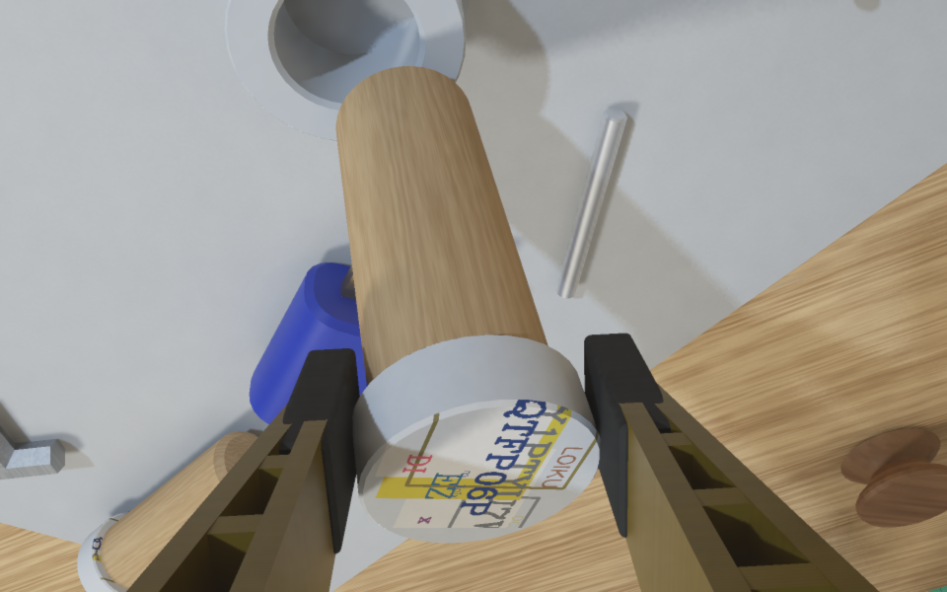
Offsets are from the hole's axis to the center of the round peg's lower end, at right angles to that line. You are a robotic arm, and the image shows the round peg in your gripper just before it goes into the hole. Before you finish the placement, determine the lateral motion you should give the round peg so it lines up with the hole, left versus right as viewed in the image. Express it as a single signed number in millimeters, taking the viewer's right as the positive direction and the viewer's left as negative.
-9.2 mm
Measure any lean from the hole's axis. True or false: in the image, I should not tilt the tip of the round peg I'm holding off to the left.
True
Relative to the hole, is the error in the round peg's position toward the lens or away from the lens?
Away from the lens
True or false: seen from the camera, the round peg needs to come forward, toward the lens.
True
